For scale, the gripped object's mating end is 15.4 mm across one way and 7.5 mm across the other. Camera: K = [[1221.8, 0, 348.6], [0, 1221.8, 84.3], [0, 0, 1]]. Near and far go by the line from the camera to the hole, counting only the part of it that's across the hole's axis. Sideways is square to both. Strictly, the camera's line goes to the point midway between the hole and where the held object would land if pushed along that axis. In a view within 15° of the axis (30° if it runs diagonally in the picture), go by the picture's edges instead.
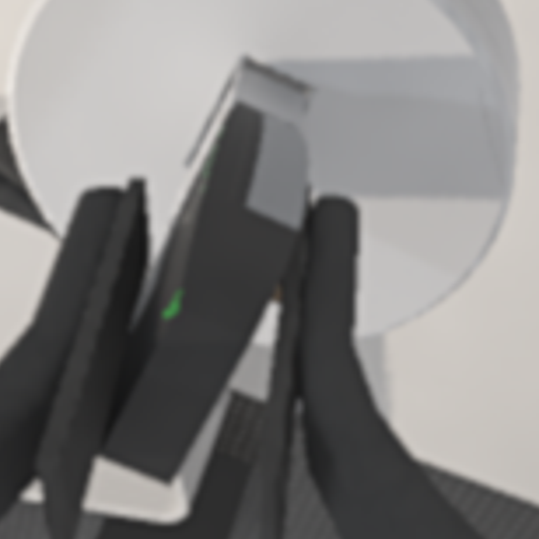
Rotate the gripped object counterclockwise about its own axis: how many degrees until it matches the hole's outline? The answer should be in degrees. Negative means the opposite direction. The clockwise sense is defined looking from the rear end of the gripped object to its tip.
-0.6

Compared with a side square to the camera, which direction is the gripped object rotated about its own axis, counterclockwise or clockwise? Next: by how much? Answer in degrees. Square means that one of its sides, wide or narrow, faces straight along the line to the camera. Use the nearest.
Clockwise, 10.9°

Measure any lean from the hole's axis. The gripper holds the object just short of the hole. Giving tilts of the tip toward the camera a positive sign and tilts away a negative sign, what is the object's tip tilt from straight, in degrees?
-9.2°

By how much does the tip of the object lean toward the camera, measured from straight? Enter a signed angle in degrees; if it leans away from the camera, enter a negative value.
-9.2°

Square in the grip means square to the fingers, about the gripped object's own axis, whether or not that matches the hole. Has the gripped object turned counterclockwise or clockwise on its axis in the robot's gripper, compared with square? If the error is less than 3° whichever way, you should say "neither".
Clockwise

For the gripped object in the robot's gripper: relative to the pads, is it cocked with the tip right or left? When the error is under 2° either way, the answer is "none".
none

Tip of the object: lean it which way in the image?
Right

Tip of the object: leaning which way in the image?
Left

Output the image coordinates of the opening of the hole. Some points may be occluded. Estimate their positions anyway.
x=248, y=129

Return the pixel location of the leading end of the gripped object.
x=244, y=137

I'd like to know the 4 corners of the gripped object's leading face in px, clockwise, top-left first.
x=242, y=66, x=303, y=95, x=246, y=204, x=187, y=177

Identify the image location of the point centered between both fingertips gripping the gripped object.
x=222, y=217

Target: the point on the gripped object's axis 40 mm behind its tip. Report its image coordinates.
x=184, y=359

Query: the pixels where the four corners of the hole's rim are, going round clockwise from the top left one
x=245, y=58, x=310, y=91, x=252, y=195, x=189, y=164

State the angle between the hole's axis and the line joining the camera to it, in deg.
34.9°

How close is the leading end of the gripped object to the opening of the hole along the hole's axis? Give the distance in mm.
2 mm

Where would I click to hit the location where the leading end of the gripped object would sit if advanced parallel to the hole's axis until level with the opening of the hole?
x=247, y=129

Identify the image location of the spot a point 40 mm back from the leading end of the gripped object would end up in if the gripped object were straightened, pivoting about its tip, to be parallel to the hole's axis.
x=130, y=406

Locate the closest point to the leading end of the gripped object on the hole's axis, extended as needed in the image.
x=245, y=136
